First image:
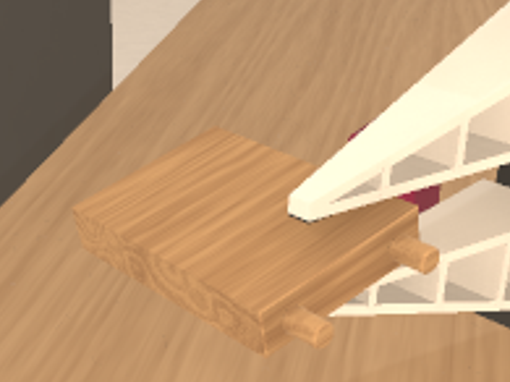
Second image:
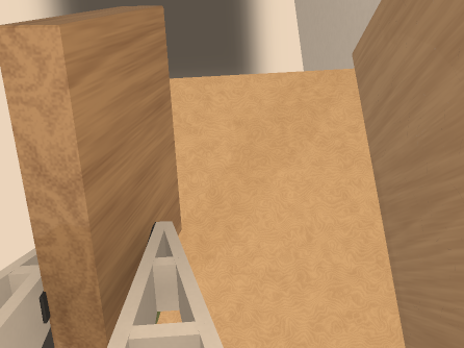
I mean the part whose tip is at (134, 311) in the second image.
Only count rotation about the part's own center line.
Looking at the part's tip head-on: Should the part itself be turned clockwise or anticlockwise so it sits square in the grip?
clockwise

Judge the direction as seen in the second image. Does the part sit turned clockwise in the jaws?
yes
